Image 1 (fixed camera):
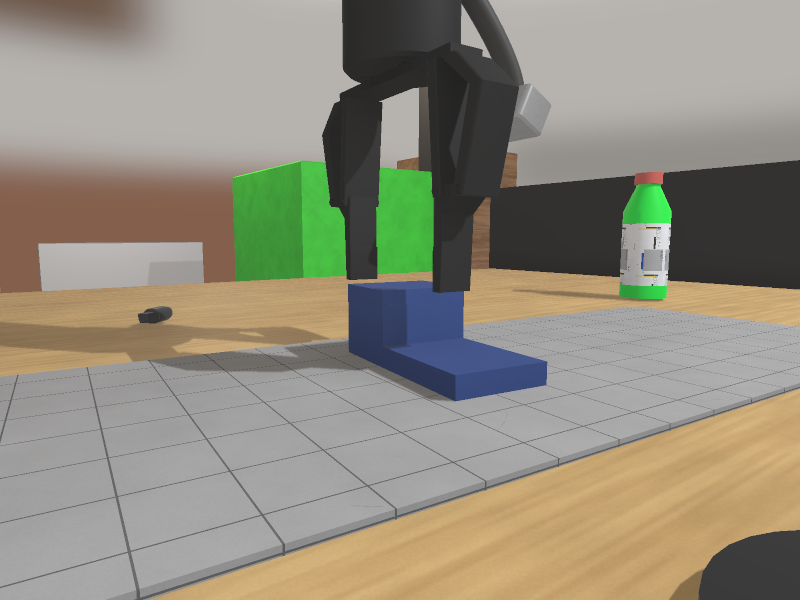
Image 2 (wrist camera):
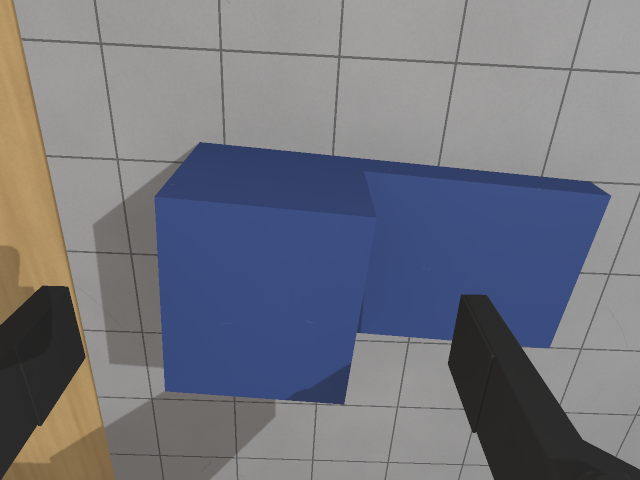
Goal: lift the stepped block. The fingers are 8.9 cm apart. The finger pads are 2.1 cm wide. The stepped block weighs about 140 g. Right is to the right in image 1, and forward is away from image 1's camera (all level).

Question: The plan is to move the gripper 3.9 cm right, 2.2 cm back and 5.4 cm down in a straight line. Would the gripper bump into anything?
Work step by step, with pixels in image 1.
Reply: Path of the gripper's tip: (401, 284) to (469, 382)
Height above the table: 4.3 cm to -1.0 cm
After 3.4 cm, a finger hits the stepped block at (379, 289).
Answer: Yes
